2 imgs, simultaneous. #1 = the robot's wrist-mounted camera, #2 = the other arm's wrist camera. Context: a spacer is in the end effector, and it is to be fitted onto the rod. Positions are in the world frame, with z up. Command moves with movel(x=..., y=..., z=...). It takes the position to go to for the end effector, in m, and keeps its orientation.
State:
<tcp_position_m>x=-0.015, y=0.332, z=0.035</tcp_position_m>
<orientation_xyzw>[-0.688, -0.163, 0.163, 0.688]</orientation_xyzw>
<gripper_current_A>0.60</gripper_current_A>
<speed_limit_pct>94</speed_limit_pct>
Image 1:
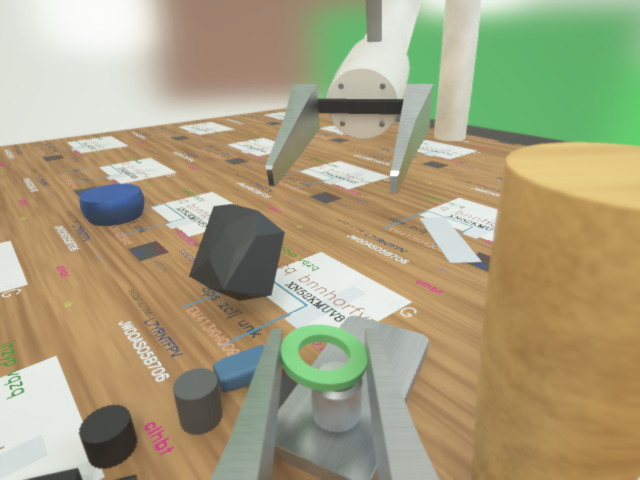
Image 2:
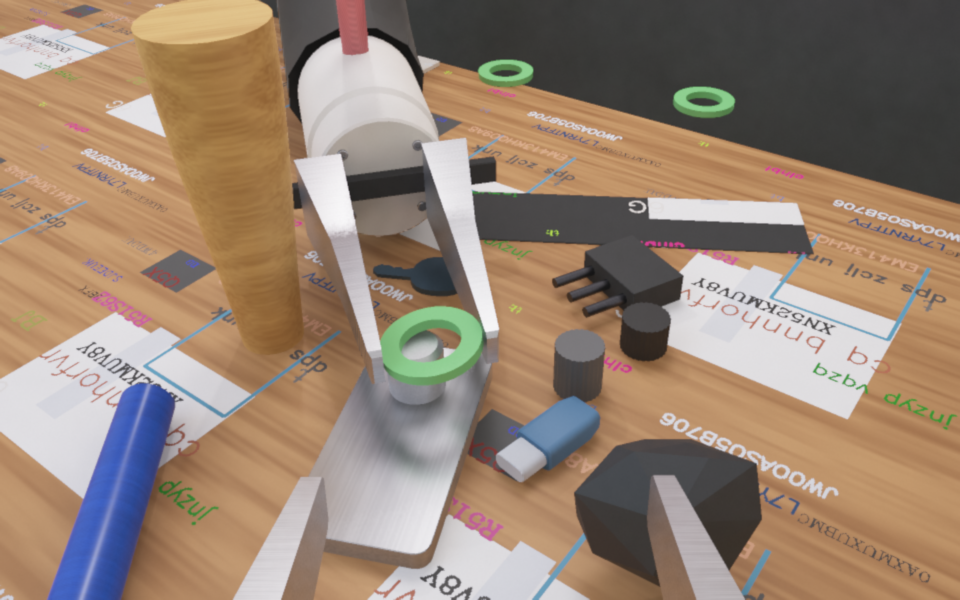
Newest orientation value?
[-0.688, -0.163, 0.163, 0.688]
